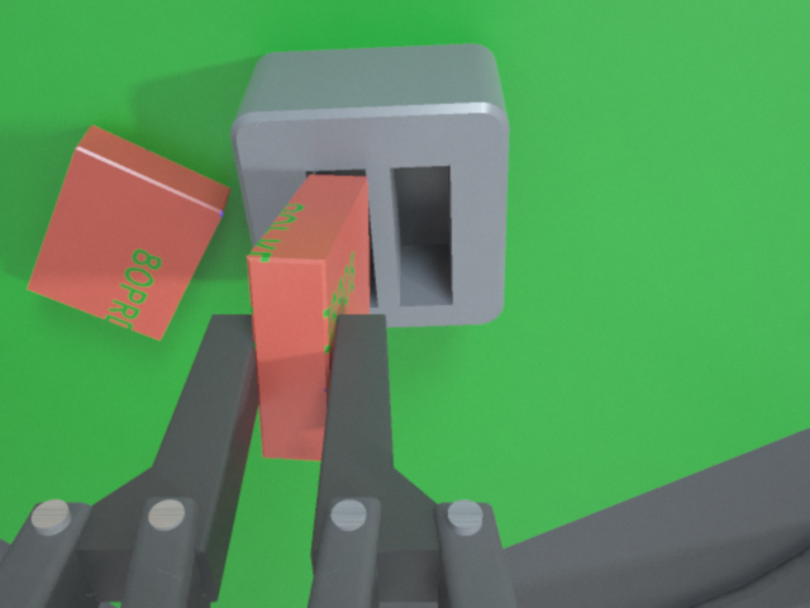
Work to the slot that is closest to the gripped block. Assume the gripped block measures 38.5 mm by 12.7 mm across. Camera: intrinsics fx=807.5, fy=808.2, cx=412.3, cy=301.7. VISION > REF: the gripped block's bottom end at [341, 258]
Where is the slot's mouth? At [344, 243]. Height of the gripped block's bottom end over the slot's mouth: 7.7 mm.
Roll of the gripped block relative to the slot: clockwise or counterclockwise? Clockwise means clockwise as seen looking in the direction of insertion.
Clockwise
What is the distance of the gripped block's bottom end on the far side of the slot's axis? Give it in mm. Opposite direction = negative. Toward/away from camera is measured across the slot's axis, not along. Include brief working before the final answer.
Leading end at [341, 258], slot at [344, 243]
Gap along the axis ≈ 7.7 mm
Pushed straight in, it lands at [343, 239]
Its miss has a component of 4.3 px toward the camera
Scale that way ≈ 3.53 px/mm
Offset = 4.3 / 3.53 = 1.2 mm
=> -1.2
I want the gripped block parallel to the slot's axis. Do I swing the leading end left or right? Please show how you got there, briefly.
Leading end at [341, 258]
50 mm back along its center line: [293, 362]
If it were straight, that would be at [321, 421]
The difference has a component of 34.8 px left
At about 5.78 px/mm, that's 34.8 / 5.78 = 6.0 mm
Its rear end leans asin(6.0 / 50) = 7° that way, so its leading end points right
=> Left
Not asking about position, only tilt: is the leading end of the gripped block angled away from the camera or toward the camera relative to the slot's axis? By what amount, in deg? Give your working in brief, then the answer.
If it were straight, the gripped block would be seen about 36° from end-on
It's seen about 23° from end-on
Its rear end leans 36 - 23 = 13° toward the camera, so its leading end points away from the camera
=> Away, 13 deg
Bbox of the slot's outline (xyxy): [305, 168, 378, 309]
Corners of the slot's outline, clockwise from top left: [305, 171], [365, 168], [378, 307], [325, 309]
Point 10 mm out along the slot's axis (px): [341, 268]
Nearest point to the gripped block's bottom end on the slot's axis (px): [341, 262]
